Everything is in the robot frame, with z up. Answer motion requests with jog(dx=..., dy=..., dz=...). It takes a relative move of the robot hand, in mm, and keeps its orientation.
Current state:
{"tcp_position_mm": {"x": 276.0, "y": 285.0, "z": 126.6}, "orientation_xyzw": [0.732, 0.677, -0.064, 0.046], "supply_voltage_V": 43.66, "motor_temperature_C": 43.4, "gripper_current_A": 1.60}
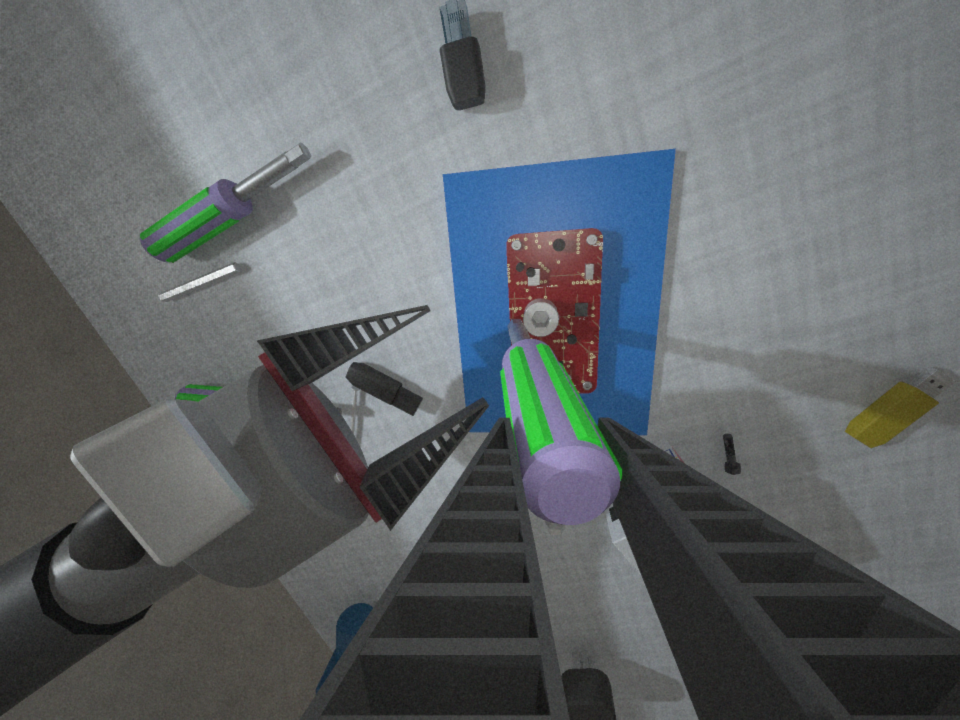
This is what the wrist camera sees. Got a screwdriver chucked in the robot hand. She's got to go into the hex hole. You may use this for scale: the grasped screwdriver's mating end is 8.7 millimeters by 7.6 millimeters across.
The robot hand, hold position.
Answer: jog(dx=0.0, dy=0.0, dz=0.0)
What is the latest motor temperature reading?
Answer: 43.4 C
